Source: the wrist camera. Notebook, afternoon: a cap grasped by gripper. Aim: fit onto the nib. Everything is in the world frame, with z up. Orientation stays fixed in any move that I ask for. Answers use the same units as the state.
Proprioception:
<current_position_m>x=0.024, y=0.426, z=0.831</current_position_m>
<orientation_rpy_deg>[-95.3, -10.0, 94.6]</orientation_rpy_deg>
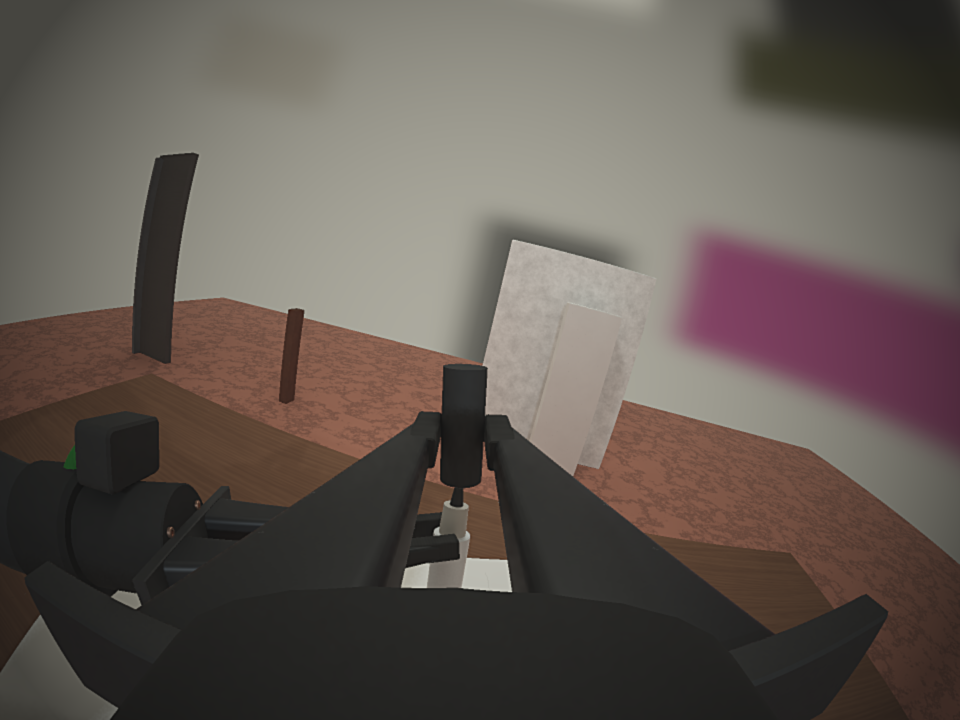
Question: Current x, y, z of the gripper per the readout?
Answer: x=0.024, y=0.426, z=0.831
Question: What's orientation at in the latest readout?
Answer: [-95.3, -10.0, 94.6]
